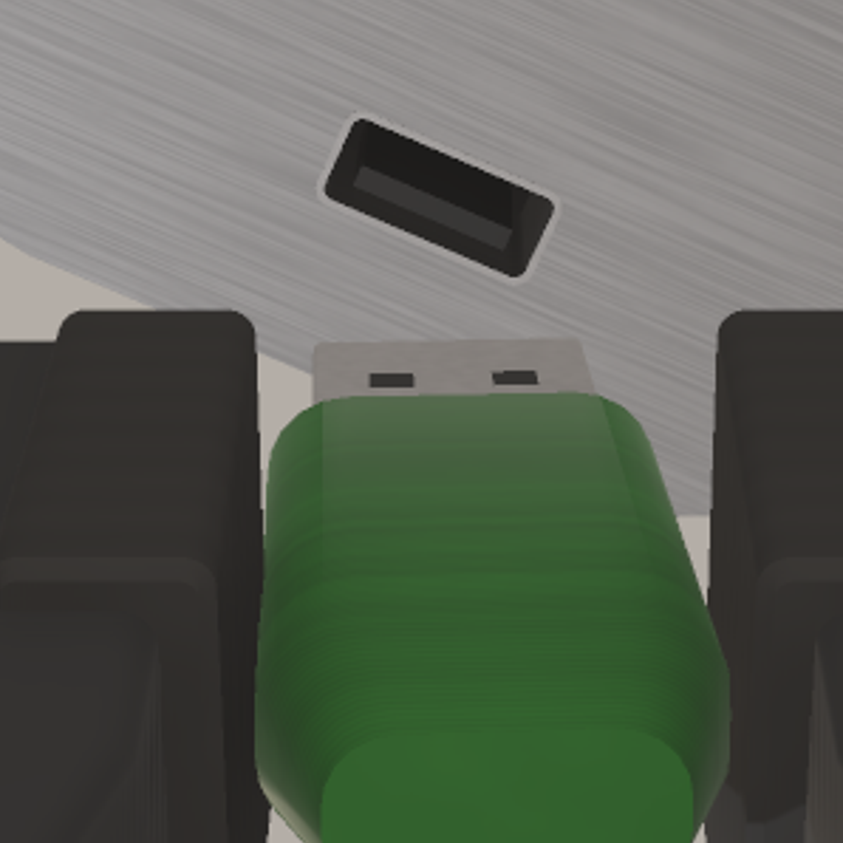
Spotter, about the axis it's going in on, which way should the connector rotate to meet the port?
Clockwise
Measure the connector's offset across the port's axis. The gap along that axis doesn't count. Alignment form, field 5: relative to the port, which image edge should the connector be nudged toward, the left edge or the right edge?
Left edge
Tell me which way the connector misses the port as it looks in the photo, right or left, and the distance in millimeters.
Right, 0.8 millimeters
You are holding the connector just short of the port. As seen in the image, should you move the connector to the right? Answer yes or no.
No
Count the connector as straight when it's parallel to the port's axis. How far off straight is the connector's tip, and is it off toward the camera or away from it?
2°, away from the camera
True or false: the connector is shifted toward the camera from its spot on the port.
True
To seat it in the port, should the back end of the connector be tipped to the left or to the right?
left
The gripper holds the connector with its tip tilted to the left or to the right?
The tip is tilted to the left.
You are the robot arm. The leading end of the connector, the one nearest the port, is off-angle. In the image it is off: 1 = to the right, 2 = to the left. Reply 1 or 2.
2
